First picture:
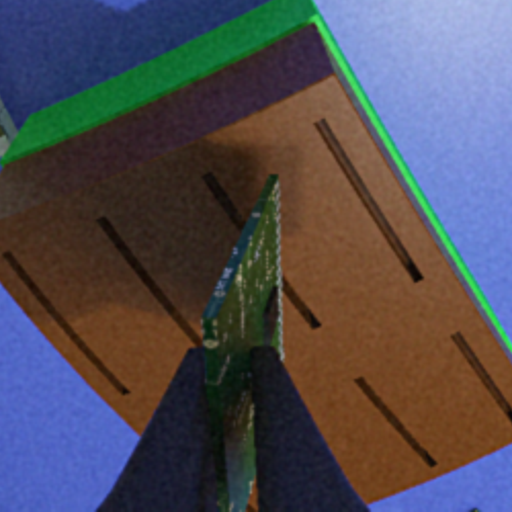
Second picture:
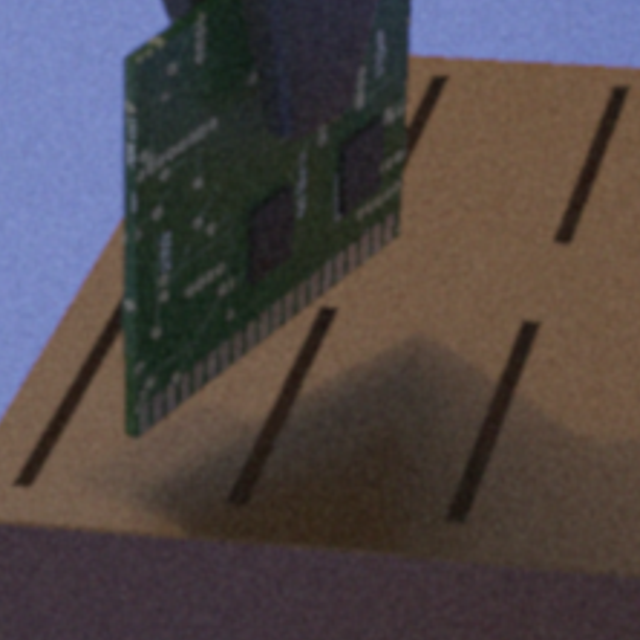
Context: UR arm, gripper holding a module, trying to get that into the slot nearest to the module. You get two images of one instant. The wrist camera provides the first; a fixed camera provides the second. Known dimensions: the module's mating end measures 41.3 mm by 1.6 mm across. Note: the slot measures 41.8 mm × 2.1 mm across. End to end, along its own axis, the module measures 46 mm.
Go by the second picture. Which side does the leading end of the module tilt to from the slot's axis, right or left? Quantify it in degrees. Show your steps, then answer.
Leading end at (265, 332)
20 mm back along its center line: (270, 176)
If it were straight, that would be at (256, 151)
The difference has a component of 12.2 px right
At about 10.26 px/mm, that's 12.2 / 10.26 = 1.2 mm
Its back end leans asin(1.2 / 20) = 3° that way, so its leading end points left
Answer: 3° left
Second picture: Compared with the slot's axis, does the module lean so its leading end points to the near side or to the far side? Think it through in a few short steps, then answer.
If it were straight, the module would be seen about 62° from end-on
It's seen about 49° from end-on
Its back end leans 62 - 49 = 13° to the near side, so its leading end points to the far side
Answer: Far side
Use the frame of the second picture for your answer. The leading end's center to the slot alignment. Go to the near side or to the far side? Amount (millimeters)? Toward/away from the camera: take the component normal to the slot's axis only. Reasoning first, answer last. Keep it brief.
The second picture: leading end at (265, 332), slot at (284, 401)
The first picture: leading end at (276, 279), slot at (264, 258)
Let g be the gap along the axis, d the offset away from the second picture's camera, and s the offset to the right in the second picture
s ≈ -1.6 mm
In the second picture it looks 6.9 mm out along the axis: 0.88 g + 0.48 d = 6.9
In the first picture it looks 1.7 mm across the axis (right is positive): 0.64 d - 0.77 s = 1.7
Solving: g = 7.4 mm, d = 0.7 mm
Answer: 0.7 mm to the near side
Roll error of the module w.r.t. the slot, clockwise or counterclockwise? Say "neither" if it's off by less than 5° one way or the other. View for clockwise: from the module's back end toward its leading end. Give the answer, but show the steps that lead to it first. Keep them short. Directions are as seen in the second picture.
Across its leading end, its midline runs from (259, 329) to (271, 336)
Matched to the slot, that would run from (258, 331) to (273, 334)
So it's rolled about 27° clockwise
Answer: Clockwise
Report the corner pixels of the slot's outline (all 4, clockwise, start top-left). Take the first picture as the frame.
(200, 176), (211, 171), (322, 325), (312, 330)
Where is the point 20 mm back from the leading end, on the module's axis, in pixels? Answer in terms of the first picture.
(256, 340)
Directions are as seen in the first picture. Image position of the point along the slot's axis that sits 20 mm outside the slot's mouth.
(270, 326)
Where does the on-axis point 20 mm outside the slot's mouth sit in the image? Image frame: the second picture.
(276, 222)
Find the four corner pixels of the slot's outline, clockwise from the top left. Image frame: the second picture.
(320, 305), (340, 307), (245, 505), (224, 503)
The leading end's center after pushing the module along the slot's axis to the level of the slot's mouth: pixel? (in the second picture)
(269, 397)
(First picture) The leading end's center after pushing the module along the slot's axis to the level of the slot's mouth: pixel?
(274, 255)
